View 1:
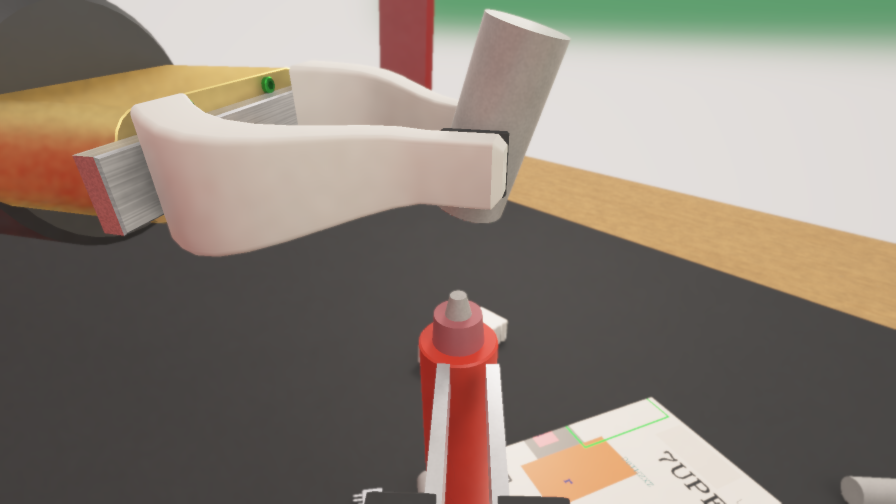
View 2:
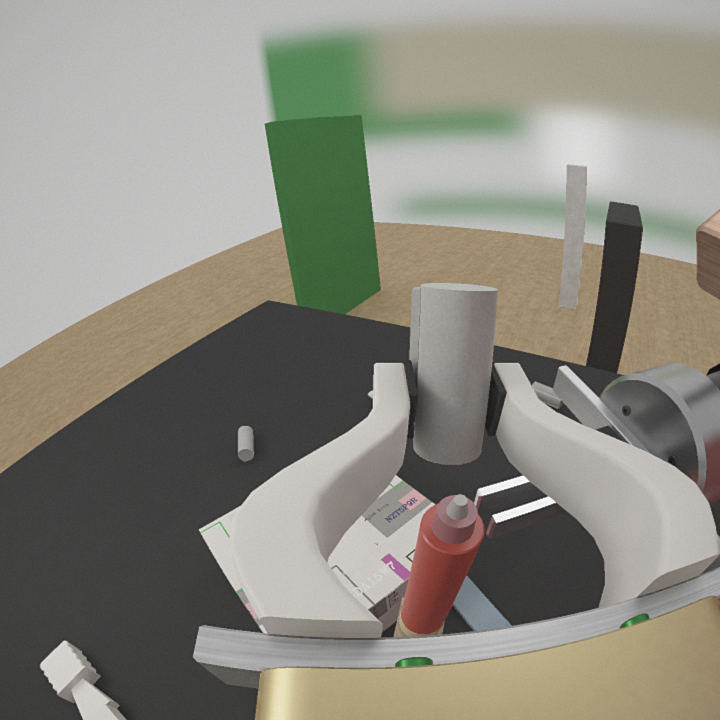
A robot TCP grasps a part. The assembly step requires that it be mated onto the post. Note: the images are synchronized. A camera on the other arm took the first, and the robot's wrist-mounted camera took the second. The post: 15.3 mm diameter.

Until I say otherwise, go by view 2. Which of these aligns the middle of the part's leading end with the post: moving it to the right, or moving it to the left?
Right
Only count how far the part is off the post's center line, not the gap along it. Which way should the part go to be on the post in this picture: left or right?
right
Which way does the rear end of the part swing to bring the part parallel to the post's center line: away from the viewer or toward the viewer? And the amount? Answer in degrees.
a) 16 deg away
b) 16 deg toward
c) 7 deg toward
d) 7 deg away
b
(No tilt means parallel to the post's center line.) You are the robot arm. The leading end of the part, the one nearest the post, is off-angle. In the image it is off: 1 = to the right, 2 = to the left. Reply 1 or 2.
1
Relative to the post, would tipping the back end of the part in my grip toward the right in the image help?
Yes
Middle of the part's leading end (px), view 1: (466, 203)
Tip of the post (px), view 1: (458, 295)
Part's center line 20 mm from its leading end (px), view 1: (490, 133)
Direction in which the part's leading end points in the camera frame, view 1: [-0.27, 0.80, 0.54]
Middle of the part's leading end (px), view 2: (447, 448)
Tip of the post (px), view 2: (460, 500)
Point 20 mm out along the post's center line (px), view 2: (472, 458)
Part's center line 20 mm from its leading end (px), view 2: (453, 381)
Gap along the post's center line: 24.1 mm
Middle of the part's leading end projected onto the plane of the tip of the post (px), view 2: (436, 500)
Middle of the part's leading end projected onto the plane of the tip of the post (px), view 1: (466, 280)
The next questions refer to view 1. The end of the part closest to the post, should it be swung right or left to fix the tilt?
It should be swung right.
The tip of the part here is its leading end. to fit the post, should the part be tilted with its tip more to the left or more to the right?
right
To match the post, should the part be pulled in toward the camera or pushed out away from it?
Pulled in
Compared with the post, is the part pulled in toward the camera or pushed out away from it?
Pushed out
